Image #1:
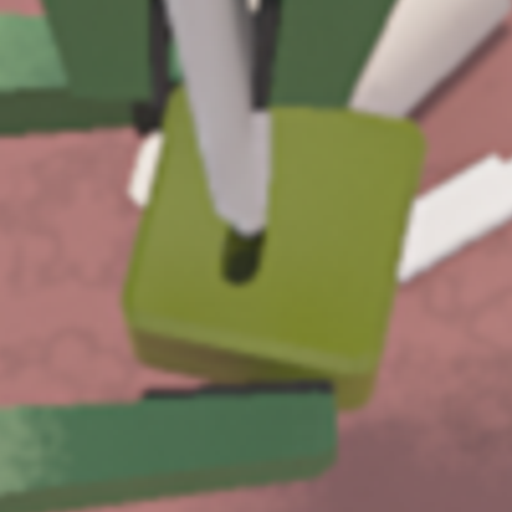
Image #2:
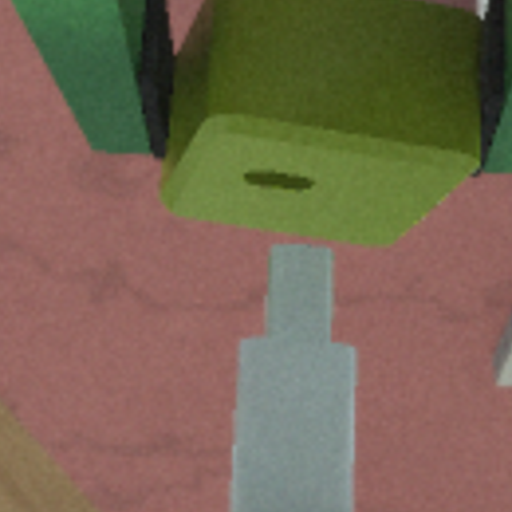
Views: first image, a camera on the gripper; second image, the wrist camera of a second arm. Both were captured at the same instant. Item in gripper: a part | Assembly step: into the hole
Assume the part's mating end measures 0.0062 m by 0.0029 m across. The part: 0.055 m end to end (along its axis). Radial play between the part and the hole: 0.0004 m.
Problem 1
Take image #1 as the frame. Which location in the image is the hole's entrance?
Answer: (243, 250)
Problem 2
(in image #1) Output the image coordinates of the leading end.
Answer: (249, 202)
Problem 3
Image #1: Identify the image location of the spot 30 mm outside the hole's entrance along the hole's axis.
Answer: (240, 134)
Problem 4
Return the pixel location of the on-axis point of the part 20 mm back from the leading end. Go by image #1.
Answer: (233, 118)
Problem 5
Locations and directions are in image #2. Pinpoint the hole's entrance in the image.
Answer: (279, 181)
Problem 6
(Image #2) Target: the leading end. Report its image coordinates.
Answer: (301, 250)
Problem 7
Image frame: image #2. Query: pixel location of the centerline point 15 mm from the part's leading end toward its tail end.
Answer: (295, 402)
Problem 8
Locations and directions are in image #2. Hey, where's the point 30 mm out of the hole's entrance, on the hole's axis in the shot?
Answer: (258, 493)
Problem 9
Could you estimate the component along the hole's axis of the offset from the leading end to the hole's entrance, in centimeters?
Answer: 0.66
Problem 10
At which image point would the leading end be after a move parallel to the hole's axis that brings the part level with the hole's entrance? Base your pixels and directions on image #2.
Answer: (305, 185)
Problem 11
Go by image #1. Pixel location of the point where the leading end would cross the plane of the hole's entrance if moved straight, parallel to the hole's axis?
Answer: (249, 225)
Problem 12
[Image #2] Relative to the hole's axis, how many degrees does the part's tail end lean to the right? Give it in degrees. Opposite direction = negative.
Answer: 1
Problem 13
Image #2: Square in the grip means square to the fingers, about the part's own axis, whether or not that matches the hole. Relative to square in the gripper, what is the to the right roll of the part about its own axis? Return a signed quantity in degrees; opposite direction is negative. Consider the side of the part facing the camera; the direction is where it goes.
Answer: 0
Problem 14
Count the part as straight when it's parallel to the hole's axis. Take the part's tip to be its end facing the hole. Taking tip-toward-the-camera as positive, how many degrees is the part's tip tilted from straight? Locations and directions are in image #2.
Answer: -3 degrees
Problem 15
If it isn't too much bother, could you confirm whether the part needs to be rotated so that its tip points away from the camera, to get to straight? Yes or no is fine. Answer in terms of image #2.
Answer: No
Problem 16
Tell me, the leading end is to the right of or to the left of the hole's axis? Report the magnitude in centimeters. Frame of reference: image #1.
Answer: 0.07 cm right
